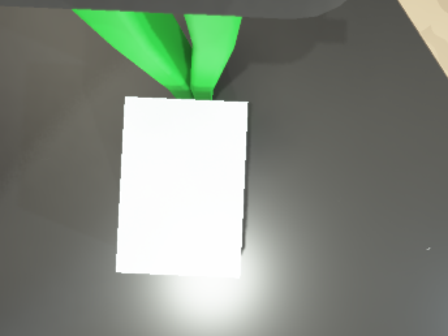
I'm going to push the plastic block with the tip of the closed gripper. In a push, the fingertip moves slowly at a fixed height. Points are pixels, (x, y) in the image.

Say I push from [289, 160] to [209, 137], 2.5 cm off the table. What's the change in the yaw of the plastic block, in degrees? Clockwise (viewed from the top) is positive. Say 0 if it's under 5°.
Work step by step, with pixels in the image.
In the image, it goes mostly left.
The center of mass is at [188, 189].
The push's line passes above the center of mass.
Pushing left, above the center of mass, turns it counterclockwise.
Answer: -30
